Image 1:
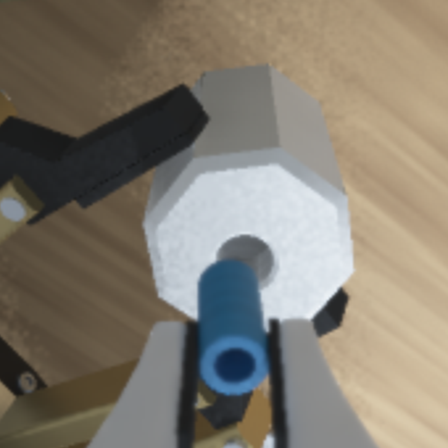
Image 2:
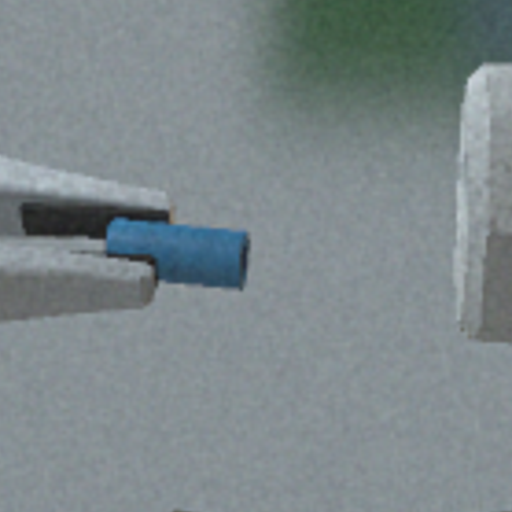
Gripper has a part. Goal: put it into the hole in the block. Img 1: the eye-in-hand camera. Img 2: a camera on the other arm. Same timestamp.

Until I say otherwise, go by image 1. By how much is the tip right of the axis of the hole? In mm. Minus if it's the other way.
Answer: -2.3
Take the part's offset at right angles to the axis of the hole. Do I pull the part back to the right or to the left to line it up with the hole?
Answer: right
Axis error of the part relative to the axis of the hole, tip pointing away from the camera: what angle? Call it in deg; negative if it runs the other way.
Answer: 0
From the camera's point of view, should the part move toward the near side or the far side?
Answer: Toward the far side.
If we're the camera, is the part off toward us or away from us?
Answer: toward us
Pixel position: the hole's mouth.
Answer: (244, 263)
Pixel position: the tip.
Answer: (228, 286)
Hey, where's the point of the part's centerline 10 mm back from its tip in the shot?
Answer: (231, 328)
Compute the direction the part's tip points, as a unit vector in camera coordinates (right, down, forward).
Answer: [-0.11, -0.45, 0.89]
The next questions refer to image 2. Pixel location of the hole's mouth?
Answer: (463, 196)
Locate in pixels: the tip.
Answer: (244, 260)
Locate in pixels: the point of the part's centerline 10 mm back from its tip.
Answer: (168, 253)
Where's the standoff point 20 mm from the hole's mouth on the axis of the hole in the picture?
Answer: (298, 189)
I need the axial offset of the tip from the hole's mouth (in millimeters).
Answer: 27.0
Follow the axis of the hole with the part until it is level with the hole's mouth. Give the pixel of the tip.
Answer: (458, 272)
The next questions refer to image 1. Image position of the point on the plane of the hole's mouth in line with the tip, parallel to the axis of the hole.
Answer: (229, 202)
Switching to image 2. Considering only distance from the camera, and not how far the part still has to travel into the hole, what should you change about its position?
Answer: Move it closer to the camera
